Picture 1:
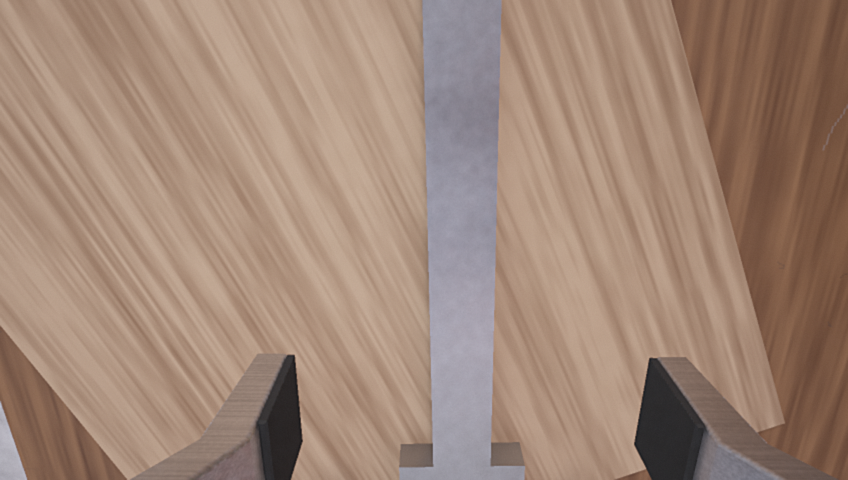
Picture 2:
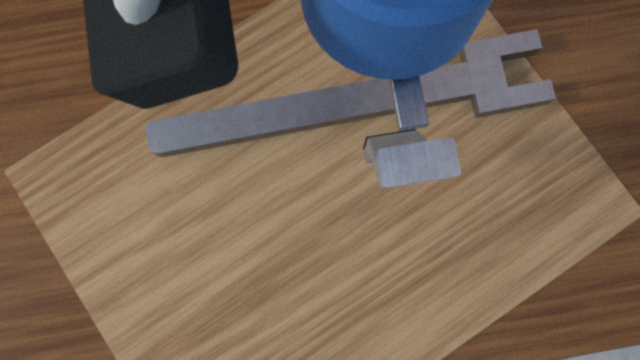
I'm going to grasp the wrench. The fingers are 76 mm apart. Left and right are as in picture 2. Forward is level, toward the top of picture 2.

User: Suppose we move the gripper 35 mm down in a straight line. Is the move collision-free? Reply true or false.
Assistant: true
